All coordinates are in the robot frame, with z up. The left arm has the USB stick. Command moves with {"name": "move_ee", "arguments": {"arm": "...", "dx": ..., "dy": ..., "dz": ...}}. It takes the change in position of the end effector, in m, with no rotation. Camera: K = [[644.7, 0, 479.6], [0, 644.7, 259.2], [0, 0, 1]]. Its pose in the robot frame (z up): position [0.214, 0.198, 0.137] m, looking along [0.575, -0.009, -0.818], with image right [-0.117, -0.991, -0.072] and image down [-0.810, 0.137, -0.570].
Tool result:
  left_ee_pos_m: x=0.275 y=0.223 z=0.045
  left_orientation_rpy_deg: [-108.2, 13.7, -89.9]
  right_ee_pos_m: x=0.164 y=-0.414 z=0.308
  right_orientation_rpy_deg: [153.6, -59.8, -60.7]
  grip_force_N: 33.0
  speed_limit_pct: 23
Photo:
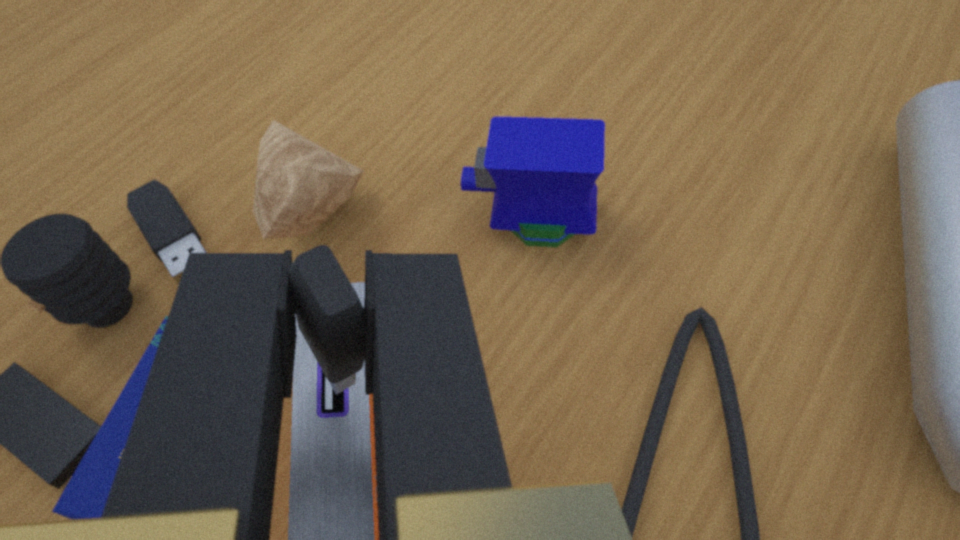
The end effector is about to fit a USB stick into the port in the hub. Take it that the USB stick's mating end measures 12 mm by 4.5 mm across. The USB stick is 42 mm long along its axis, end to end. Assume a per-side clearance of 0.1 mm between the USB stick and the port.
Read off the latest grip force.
33.0 N

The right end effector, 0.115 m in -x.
{"name": "move_ee", "arguments": {"arm": "right", "dx": -0.115, "dy": 0.000, "dz": 0.000}}

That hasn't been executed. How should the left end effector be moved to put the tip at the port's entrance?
{"name": "move_ee", "arguments": {"arm": "left", "dx": 0.000, "dy": 0.002, "dz": -0.010}}
